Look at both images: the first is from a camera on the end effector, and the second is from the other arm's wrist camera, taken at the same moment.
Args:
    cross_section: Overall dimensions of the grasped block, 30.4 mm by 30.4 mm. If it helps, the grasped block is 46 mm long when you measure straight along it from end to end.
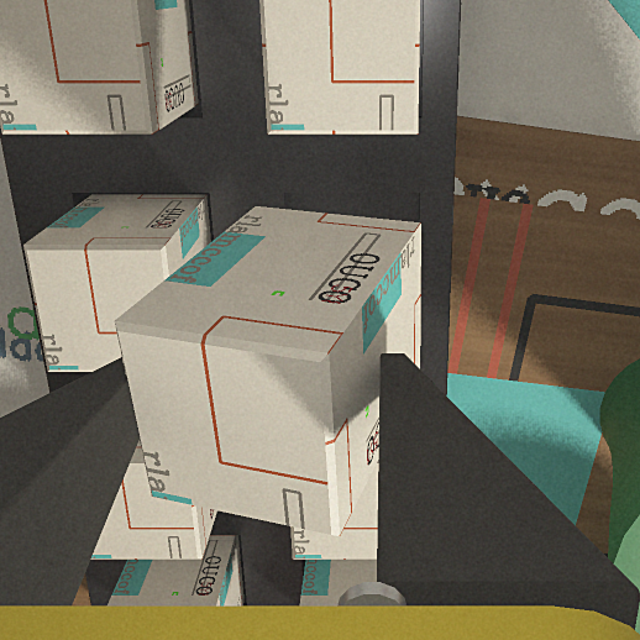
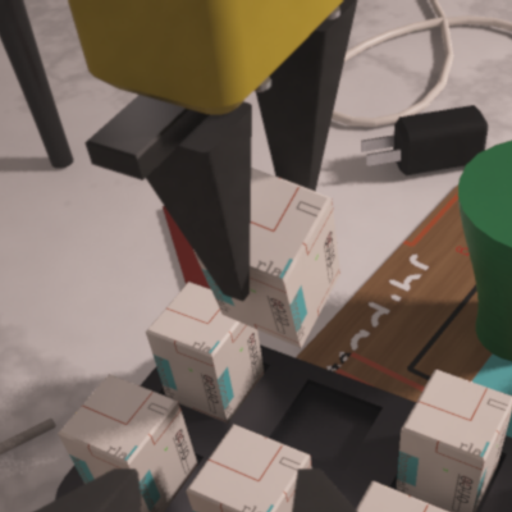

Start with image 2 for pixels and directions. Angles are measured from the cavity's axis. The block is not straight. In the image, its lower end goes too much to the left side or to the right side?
right

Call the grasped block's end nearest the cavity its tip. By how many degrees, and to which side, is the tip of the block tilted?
4° to the right

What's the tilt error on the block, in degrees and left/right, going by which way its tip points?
4° right

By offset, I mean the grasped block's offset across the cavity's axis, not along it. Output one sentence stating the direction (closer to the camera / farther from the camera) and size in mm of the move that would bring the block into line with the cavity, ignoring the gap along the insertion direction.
Move it 8.4 mm closer to the camera.

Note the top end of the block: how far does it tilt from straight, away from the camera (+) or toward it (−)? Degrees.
-18°

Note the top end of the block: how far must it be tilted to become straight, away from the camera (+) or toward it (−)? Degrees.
18°

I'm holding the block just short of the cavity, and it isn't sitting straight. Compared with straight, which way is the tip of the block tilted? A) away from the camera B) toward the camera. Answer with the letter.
A

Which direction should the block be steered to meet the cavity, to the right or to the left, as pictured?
It should be steered to the right.
